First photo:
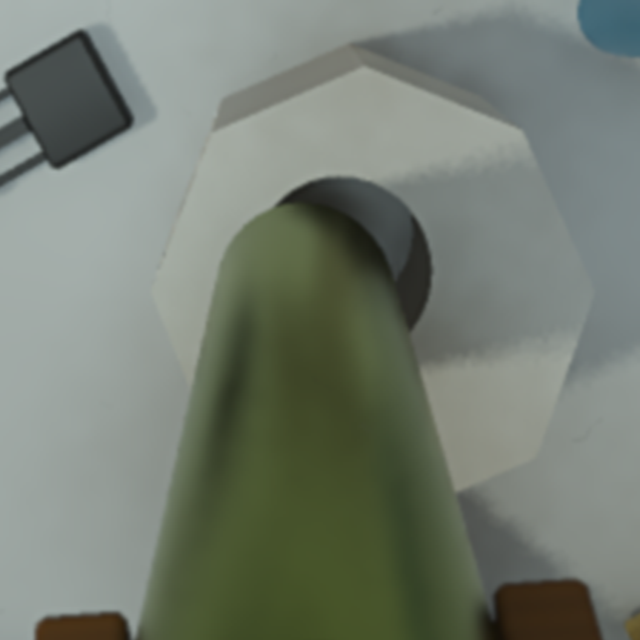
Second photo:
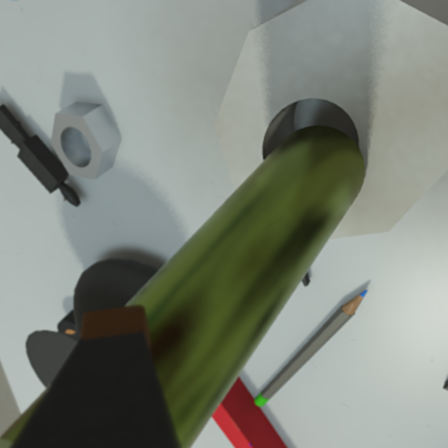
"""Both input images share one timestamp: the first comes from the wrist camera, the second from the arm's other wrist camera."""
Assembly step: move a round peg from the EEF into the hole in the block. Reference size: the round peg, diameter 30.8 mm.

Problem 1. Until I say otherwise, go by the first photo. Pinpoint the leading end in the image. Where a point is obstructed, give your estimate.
[304, 295]

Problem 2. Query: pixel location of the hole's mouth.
[341, 268]

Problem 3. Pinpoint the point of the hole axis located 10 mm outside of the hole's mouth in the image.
[345, 285]

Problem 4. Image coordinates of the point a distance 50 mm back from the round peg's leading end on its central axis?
[308, 410]

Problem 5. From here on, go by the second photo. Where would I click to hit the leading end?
[314, 175]

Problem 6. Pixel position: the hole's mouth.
[307, 151]

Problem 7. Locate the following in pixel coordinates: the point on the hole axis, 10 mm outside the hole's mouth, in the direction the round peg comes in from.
[296, 164]

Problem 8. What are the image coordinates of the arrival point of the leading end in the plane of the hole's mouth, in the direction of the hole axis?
[316, 172]

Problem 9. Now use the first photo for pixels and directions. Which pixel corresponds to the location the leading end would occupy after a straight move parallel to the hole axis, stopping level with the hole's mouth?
[304, 292]

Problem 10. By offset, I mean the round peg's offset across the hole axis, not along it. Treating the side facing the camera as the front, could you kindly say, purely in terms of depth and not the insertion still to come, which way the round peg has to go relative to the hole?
Toward the front

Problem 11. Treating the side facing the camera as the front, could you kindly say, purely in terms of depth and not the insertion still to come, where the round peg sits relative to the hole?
Behind it

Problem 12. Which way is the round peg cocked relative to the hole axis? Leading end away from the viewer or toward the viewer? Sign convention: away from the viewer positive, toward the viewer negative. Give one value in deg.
0

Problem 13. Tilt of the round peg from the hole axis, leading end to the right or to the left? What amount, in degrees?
Right, 1°

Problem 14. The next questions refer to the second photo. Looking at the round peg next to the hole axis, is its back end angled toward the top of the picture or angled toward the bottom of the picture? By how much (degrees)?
Down, 1°
